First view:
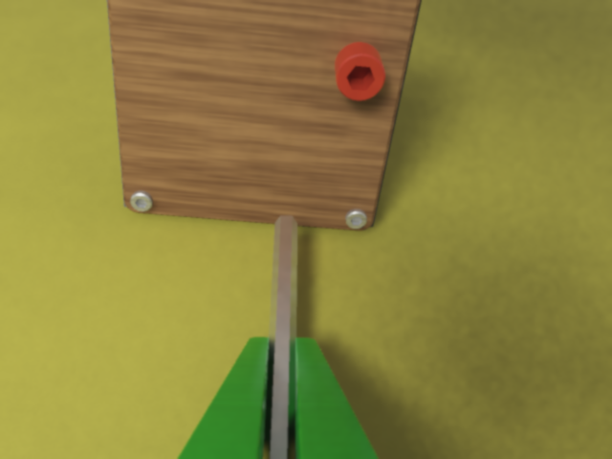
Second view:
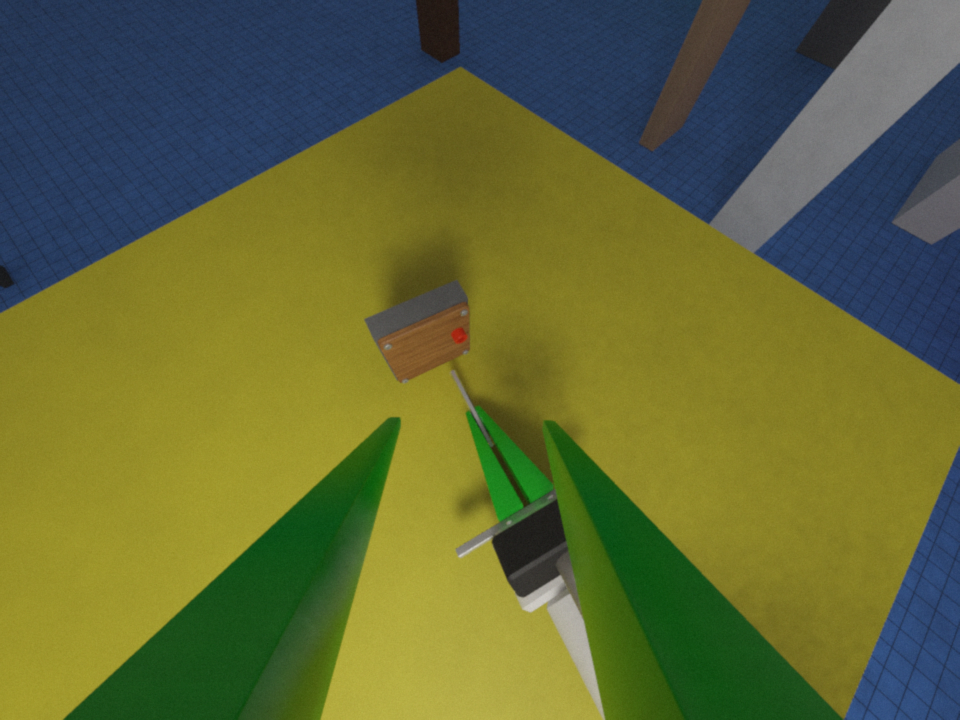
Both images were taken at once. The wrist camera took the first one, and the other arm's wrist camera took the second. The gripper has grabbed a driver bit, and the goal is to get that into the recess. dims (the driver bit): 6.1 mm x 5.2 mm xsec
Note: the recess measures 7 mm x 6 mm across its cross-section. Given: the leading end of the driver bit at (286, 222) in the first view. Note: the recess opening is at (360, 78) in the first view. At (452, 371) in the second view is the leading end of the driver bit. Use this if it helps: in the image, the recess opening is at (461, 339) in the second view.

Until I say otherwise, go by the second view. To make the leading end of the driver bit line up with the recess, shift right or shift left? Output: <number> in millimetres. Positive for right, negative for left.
20.4
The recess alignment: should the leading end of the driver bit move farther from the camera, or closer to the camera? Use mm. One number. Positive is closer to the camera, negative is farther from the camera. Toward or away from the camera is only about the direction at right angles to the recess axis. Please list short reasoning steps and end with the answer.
The second view: tip at (452, 371), recess at (461, 339)
The first view: tip at (286, 222), recess at (360, 78)
Let g be the gap along the axis, d the offset away from the second view's camera, and s the offset to the right in the second view
s ≈ -20.4 mm
In the second view it looks 20.7 mm out along the axis: 0.91 g + 0.41 d + 0.02 s = 20.7
In the first view it looks 31.9 mm out along the axis: 0.39 g + 0.9 d + 0.18 s = 31.9
Solving: g = 6.7 mm, d = 36.6 mm
Final answer: 36.6
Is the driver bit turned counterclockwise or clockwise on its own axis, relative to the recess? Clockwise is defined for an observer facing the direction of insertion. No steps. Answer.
counterclockwise
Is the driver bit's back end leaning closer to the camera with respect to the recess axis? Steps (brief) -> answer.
If it were straight, the driver bit would be seen about 70° from end-on
It's seen about 74° from end-on
Its back end leans 74 - 70 = 4° farther from the camera, so its tip points closer to the camera
Final answer: no
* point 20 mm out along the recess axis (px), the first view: (368, 115)
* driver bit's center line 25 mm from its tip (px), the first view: (284, 290)
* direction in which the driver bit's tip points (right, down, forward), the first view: [0.00, -0.66, 0.75]
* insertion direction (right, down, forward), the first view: [0.00, -0.59, 0.80]
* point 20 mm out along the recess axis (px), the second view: (472, 359)
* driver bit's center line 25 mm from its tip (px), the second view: (464, 394)
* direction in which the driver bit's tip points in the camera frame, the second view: [-0.47, -0.84, 0.26]
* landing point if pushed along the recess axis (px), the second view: (448, 365)
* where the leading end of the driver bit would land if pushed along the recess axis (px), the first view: (286, 208)
